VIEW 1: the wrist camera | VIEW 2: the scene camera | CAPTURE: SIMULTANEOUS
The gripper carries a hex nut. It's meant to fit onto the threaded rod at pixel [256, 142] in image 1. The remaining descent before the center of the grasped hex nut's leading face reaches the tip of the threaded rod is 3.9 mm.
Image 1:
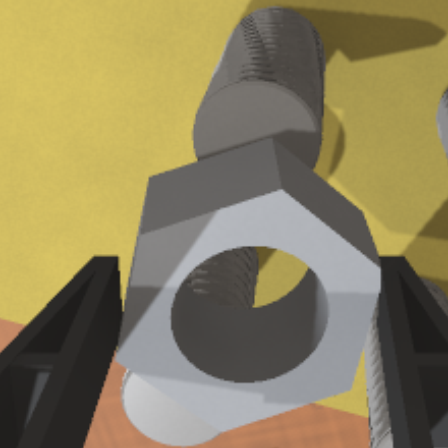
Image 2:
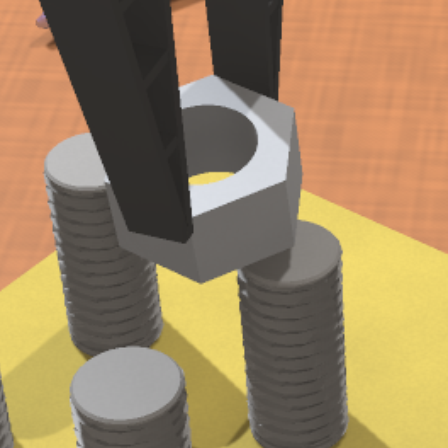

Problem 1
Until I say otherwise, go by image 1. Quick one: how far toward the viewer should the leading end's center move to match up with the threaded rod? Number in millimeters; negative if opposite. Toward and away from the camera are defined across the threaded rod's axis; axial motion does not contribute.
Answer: +15.6

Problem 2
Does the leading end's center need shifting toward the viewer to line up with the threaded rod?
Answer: yes

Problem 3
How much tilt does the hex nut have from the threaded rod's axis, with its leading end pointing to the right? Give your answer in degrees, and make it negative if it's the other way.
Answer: -8

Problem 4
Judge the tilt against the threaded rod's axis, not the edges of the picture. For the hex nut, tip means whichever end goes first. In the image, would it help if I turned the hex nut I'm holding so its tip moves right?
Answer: Yes

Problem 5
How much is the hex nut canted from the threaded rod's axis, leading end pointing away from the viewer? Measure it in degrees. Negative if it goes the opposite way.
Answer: +2

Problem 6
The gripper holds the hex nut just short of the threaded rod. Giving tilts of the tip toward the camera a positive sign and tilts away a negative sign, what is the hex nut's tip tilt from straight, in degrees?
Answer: -2°
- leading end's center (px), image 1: (244, 248)
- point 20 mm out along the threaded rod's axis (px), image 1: (242, 206)
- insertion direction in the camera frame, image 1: [0.03, -0.30, 0.95]
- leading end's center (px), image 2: (212, 211)
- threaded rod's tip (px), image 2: (288, 249)
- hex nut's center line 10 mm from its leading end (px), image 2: (205, 172)
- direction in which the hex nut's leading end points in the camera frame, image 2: [0.05, 0.68, 0.73]
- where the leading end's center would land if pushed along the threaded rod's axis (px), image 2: (214, 227)
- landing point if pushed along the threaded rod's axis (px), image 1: (247, 235)
